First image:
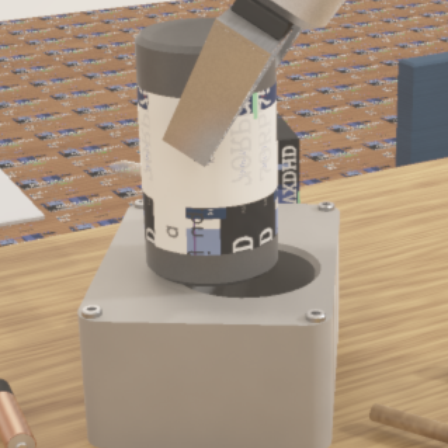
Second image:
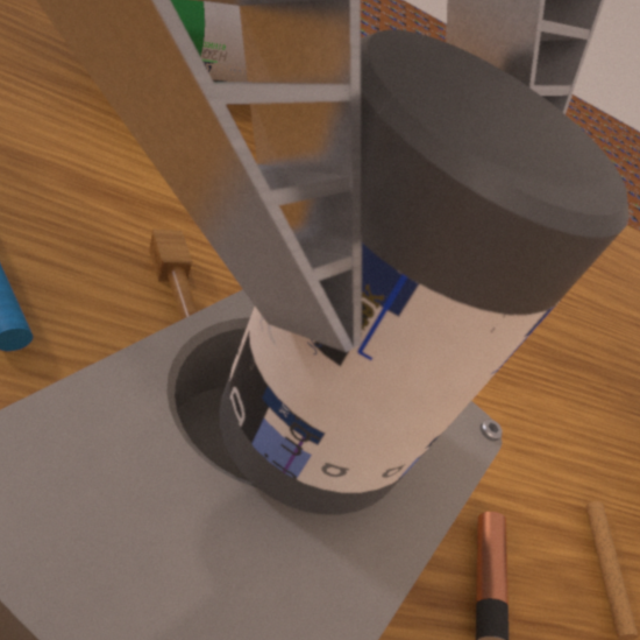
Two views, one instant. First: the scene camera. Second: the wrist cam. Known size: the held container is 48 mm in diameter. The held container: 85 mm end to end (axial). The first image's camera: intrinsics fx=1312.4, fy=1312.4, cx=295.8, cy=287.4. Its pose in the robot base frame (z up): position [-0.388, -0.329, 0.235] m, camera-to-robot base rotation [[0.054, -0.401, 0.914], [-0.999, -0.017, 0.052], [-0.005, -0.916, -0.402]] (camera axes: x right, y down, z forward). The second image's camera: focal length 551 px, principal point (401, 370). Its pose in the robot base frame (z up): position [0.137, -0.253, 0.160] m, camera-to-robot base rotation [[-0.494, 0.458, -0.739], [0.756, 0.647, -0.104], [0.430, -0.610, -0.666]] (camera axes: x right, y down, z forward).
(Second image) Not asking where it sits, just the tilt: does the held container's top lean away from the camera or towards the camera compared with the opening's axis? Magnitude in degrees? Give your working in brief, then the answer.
If it were straight, the held container would be seen about 38° from end-on
It's seen about 39° from end-on
Its top leans 39 - 38 = 1° away from the camera, so its lower end points towards the camera
=> 1° away

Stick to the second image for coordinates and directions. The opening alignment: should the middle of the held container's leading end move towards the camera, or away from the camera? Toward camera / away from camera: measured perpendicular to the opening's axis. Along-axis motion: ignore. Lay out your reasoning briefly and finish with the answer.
The second image: lower end at (316, 428), opening at (279, 395)
The first image: lower end at (212, 262), opening at (247, 267)
Let g be the gap along the axis, d the offset away from the second image's camera, and s the offset to the right in the second image
s ≈ 12.0 mm
In the second image it looks -3.5 mm out along the axis: 0.64 g + 0.77 d - 0.05 s = -3.5
In the first image it looks 2.2 mm out along the axis: 0.92 g - 0.38 d - 0.08 s = 2.2
Solving: g = 1.4 mm, d = -4.9 mm
=> Away

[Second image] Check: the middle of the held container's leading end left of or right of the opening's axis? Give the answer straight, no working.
Right
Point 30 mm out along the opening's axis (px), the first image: (245, 190)
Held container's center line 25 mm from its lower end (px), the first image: (210, 198)
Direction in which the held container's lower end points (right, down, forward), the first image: [0.00, 0.92, 0.40]
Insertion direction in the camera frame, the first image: [0.00, 0.92, 0.40]
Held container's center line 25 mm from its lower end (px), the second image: (353, 366)
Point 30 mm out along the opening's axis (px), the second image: (318, 316)
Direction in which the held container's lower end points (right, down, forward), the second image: [-0.43, 0.61, 0.67]
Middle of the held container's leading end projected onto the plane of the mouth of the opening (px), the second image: (314, 431)
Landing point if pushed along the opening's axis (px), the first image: (212, 266)
